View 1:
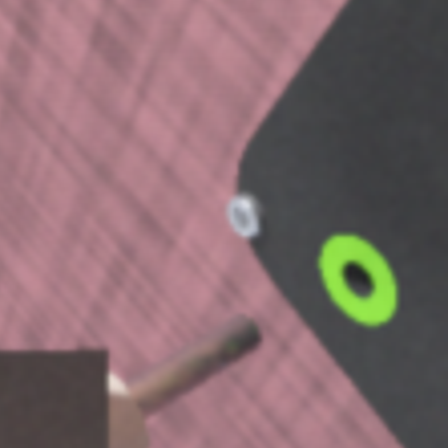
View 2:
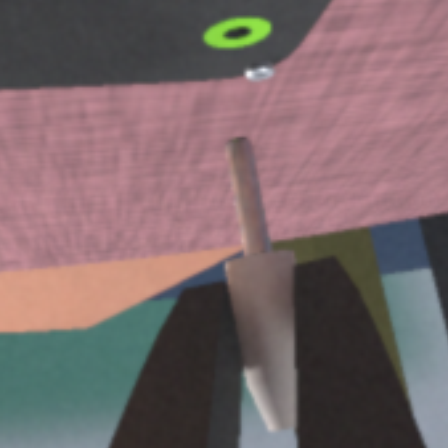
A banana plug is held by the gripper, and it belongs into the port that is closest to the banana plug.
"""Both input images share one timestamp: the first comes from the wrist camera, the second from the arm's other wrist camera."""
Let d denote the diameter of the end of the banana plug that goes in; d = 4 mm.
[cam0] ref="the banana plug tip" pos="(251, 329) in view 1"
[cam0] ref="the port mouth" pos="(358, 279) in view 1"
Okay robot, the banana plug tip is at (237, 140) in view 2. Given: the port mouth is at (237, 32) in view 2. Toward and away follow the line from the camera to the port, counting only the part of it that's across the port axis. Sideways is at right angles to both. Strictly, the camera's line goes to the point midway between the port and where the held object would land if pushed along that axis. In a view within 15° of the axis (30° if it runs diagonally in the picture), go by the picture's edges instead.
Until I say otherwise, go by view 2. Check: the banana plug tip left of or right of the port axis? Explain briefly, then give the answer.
Tip at (237, 140), port at (237, 32)
Gap along the axis ≈ 16.8 mm
Pushed straight in, it lands at (219, 38)
Its miss has a component of 19.1 px left
Scale that way ≈ 6.49 px/mm
Offset = 19.1 / 6.49 = 2.9 mm
Answer: left

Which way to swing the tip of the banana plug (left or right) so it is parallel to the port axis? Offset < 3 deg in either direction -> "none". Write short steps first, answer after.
Tip at (237, 140)
30 mm back along its center line: (275, 340)
If it were straight, that would be at (277, 340)
The difference has a component of 2.1 px left
At about 7.28 px/mm, that's 2.1 / 7.28 = 0.3 mm
Its rear end leans asin(0.3 / 30) = 1° that way, so its tip points right
Answer: none

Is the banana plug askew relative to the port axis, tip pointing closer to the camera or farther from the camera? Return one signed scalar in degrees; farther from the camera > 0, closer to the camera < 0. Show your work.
If it were straight, the banana plug would be seen about 73° from end-on
It's seen about 74° from end-on
Its rear end leans 74 - 73 = 1° farther from the camera, so its tip points closer to the camera
Answer: -1
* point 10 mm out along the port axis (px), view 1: (296, 322)
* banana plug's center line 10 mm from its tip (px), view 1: (176, 375)
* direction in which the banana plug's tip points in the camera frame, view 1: [0.74, -0.40, 0.54]
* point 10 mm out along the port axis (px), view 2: (249, 92)
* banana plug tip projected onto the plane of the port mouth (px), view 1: (360, 256)

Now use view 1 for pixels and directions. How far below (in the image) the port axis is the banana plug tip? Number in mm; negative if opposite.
-1.9
